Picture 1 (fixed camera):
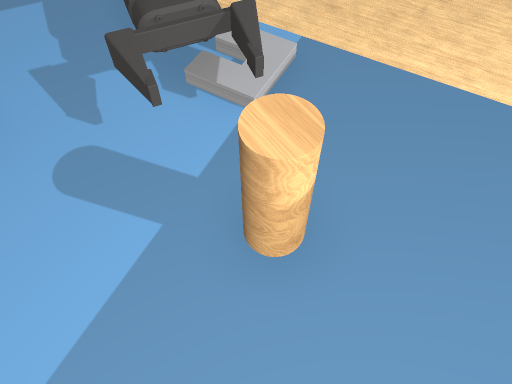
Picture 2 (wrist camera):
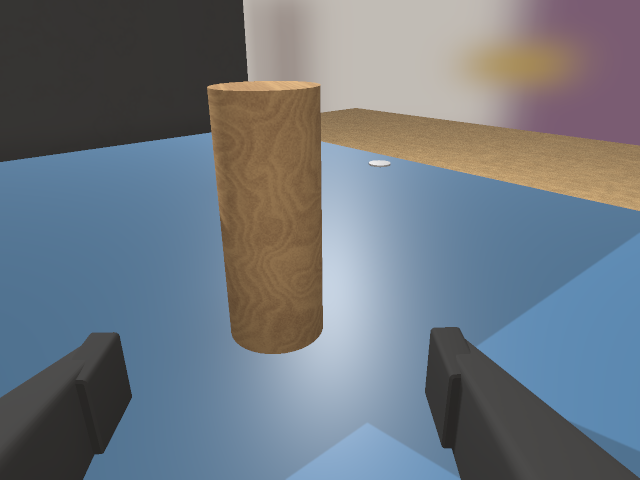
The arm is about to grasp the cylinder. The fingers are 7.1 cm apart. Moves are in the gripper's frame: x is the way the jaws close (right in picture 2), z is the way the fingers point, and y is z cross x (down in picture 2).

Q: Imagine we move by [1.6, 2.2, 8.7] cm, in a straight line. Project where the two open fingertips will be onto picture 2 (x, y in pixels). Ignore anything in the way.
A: [248, 278] and [416, 276]

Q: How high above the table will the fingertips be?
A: 3.2 cm

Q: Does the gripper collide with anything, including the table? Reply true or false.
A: true

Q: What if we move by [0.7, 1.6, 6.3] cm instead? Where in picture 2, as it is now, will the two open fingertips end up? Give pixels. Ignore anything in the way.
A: [214, 294] and [405, 291]
